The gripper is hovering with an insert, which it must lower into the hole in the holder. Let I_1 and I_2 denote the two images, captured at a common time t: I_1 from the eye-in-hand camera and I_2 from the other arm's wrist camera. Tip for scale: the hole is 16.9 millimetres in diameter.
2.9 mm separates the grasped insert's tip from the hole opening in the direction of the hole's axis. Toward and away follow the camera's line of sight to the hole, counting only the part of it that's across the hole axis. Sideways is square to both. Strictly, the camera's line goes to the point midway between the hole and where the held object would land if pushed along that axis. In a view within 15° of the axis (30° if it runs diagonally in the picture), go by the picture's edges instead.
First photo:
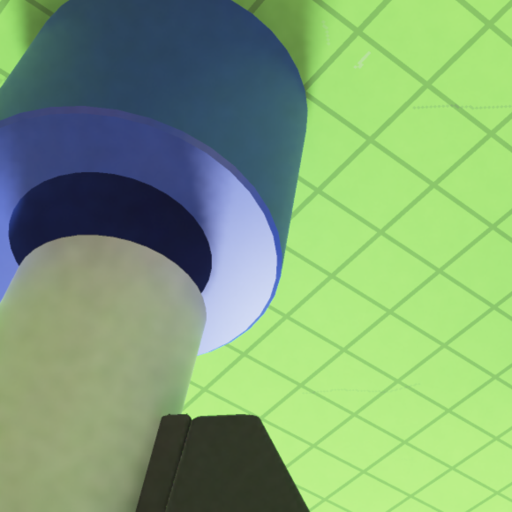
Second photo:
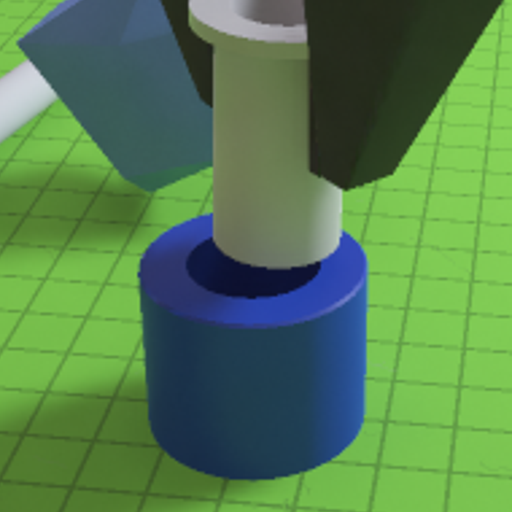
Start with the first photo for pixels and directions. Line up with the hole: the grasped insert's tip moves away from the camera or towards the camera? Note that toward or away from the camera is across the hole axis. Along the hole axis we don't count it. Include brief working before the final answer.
The first photo: tip at (111, 304), hole at (111, 252)
The second photo: tip at (276, 234), hole at (253, 262)
Let g be the gap along the axis, d the offset away from the first photo's camera, and s the offset to the right in the first photo
s ≈ 1.6 mm
In the first photo it looks 4.2 mm out along the axis: 0.7 g + 0.71 d - 0.01 s = 4.2
In the second photo it looks 2.9 mm across the axis (right is positive): 1.0 d - 0.06 s = 2.9
Solving: g = 3.0 mm, d = 3.0 mm
So: Towards
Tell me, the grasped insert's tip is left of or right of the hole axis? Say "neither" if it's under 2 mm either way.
neither
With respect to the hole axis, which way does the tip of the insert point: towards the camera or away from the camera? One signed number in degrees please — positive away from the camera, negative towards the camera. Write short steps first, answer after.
Tip at (111, 304)
10 mm back along its center line: (75, 400)
If it were straight, that would be at (76, 397)
The difference has a component of 3.3 px away from the camera
At about 8.32 px/mm, that's 3.3 / 8.32 = 0.4 mm
Its tail end leans asin(0.4 / 10) = 2° that way, so its tip points towards the camera
So: -2
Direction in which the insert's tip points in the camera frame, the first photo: [0.02, -0.64, 0.77]
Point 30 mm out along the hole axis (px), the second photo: (248, 39)
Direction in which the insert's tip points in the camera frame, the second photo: [-0.08, 0.86, 0.50]
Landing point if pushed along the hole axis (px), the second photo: (277, 254)
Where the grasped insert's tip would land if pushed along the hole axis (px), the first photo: (120, 281)
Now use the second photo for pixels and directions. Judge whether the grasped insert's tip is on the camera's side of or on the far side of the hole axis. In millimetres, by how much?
1.8 mm to the far side
